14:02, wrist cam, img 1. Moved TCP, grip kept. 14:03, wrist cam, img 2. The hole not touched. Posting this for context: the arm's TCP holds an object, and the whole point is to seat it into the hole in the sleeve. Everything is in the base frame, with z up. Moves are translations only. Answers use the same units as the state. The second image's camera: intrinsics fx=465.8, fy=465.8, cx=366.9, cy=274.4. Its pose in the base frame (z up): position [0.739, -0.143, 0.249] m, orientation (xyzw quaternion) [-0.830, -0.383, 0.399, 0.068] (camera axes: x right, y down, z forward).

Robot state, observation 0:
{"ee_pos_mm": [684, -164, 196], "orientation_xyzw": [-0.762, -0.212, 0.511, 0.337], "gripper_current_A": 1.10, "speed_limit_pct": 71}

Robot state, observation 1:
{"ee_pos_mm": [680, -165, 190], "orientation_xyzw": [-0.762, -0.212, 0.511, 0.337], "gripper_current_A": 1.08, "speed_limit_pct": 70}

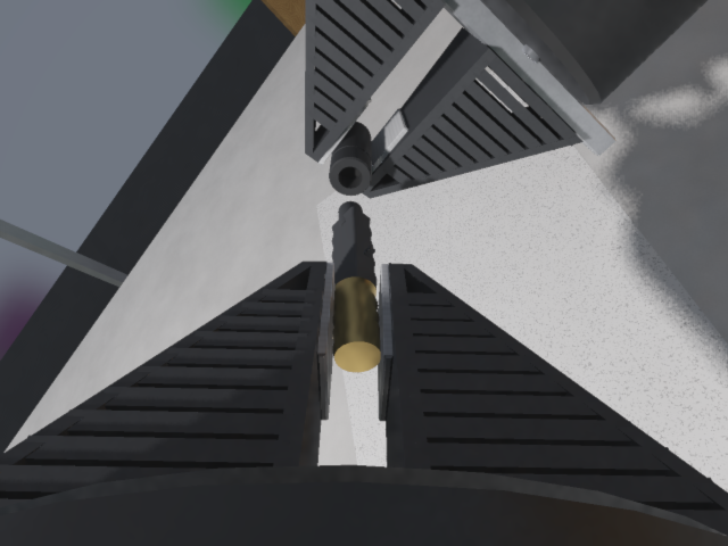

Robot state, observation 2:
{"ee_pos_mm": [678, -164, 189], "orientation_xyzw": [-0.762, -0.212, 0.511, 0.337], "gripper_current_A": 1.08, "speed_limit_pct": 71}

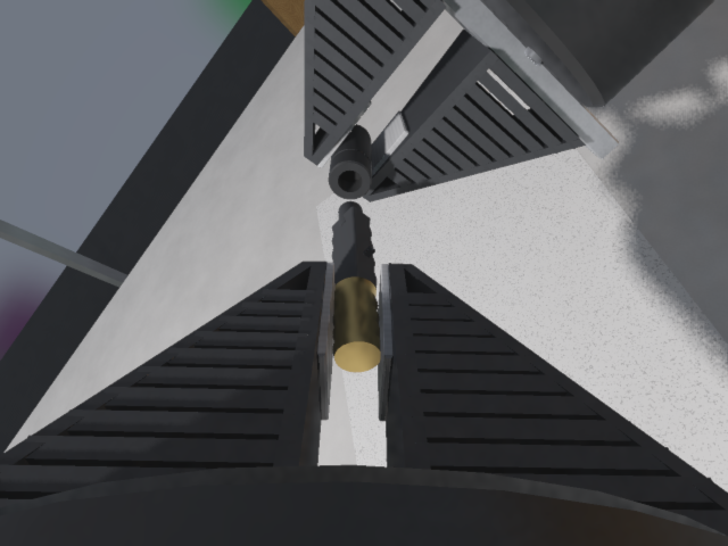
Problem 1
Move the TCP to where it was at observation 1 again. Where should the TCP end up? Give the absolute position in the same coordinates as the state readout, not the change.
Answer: [680, -165, 190]

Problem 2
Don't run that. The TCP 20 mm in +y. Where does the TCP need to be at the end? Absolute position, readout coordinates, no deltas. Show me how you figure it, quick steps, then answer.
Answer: Now at [678, -164, 189]
Move by [0, 20, 0]
x: 678 + 0 = 678
y: -164 + 20 = -144
z: 189 + 0 = 189
Answer: [678, -144, 189]

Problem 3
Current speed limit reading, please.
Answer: 71%
